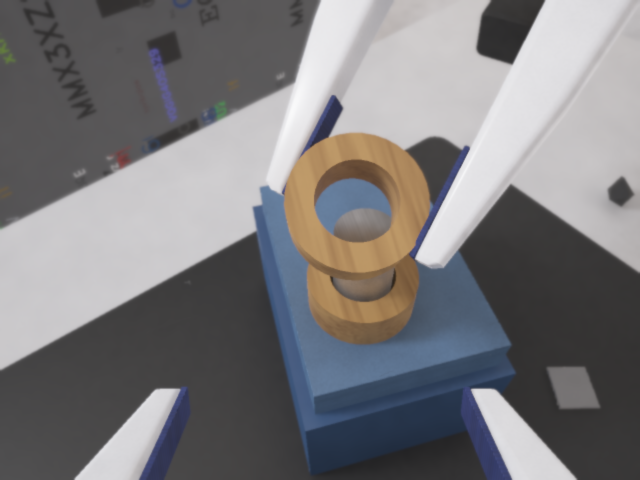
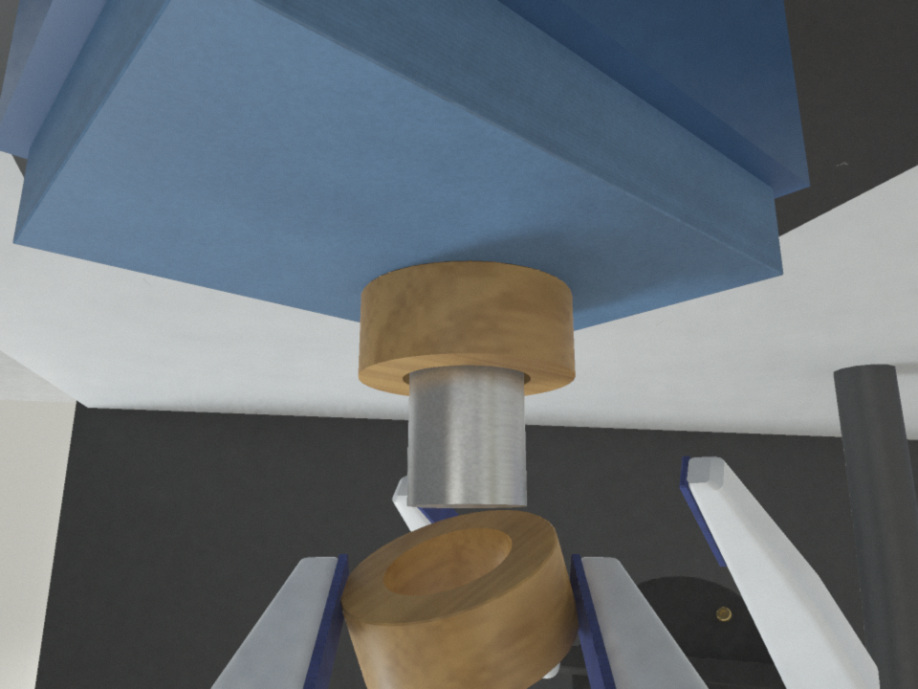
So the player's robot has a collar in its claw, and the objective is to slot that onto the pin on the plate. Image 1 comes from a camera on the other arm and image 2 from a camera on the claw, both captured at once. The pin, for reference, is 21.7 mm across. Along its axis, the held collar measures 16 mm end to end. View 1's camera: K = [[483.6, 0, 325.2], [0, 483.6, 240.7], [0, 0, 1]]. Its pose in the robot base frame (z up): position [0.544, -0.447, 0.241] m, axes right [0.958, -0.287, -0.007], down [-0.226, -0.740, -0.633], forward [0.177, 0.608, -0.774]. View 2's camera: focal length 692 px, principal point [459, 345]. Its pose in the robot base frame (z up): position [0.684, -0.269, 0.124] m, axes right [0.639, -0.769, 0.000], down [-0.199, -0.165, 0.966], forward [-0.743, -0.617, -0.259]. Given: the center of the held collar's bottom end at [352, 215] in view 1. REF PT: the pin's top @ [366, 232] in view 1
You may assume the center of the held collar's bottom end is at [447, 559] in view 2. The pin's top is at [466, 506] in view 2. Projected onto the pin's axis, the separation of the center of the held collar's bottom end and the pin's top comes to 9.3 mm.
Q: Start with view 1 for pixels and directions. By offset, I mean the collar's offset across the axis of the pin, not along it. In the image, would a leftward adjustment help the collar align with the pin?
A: No

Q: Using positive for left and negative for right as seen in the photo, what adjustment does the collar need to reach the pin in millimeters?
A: -4.8 mm

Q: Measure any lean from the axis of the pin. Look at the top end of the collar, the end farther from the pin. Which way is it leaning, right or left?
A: Right

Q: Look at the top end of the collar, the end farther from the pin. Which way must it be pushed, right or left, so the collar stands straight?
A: Left

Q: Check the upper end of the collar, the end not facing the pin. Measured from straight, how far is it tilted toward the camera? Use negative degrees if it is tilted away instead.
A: 26.7°
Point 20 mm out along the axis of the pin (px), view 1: [370, 188]
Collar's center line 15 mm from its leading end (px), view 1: [356, 201]
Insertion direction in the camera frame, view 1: [0.01, 0.63, 0.77]
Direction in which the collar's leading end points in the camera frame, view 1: [-0.02, 0.21, 0.98]
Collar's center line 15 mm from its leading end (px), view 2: [469, 633]
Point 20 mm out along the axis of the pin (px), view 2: [467, 624]
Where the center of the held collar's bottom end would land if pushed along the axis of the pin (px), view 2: [447, 506]
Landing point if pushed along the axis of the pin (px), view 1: [351, 234]

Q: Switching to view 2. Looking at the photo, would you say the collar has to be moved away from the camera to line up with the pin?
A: No
